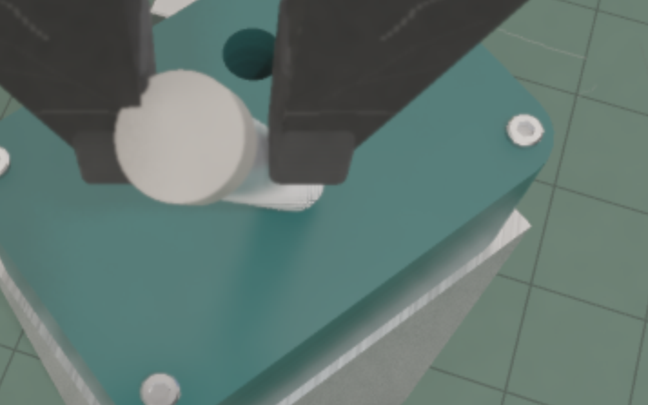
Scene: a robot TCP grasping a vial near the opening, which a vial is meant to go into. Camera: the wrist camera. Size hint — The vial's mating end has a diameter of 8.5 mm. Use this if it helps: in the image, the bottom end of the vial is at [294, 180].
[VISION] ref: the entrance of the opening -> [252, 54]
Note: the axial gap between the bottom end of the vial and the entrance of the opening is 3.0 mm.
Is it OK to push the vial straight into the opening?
No. Swing the vial's top 10 degrees to the right and 24 degrees away from the viewer, pivoting on its tip. Move the vial 7.8 mm to the left and 21.5 mm away from the viewer. Then guide it straight in.
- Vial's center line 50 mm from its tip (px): [219, 152]
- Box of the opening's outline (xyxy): [222, 28, 283, 80]
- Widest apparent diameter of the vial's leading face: 55 px
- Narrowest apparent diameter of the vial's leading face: 54 px
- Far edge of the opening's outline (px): [256, 28]
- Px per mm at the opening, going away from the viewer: 5.8
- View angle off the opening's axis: 33 degrees
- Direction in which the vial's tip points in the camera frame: [0.21, 0.00, 0.98]
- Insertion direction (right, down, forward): [0.00, 0.39, 0.92]
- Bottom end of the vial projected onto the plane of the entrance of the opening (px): [292, 190]
